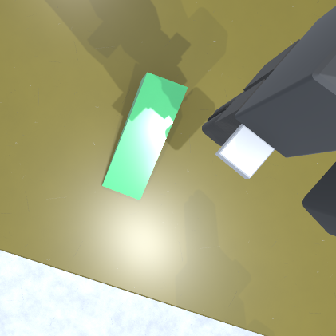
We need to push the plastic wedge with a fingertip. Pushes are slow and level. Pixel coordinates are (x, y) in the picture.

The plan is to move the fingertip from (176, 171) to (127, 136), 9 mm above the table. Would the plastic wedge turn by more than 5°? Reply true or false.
true
